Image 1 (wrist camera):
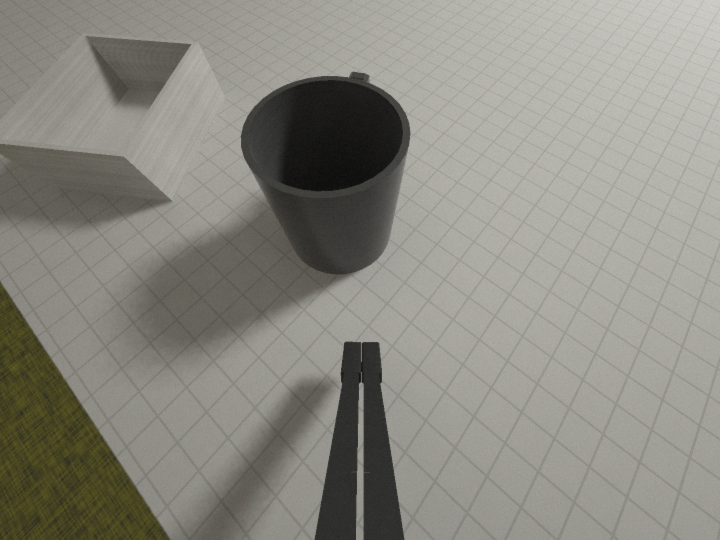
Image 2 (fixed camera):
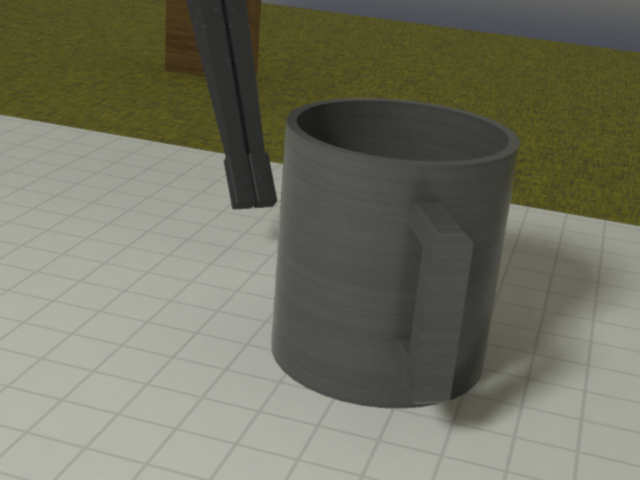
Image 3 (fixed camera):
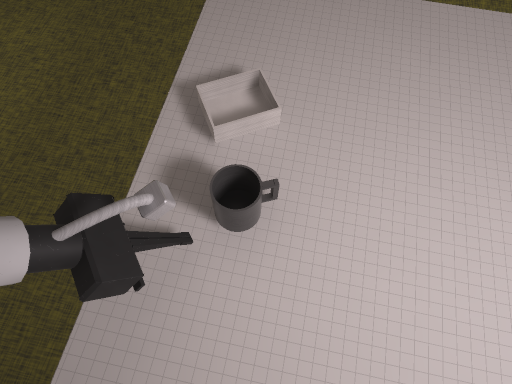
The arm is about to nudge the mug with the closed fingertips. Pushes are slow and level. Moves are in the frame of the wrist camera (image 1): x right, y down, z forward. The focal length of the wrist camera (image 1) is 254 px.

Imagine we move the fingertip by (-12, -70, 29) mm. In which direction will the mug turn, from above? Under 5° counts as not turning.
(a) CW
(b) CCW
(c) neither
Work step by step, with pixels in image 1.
The push goes from (361, 347) to (343, 229).
In image 1, it goes mostly up.
The center of mass is at (338, 190). Projected to the push's height, it's at (339, 201).
The push's line passes through the center of mass.
Pushing up, through the center of mass, slides it with almost no turn.
Answer: c

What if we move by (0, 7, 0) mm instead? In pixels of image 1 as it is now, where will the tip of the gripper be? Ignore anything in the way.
(361, 359)

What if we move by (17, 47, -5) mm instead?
(393, 438)
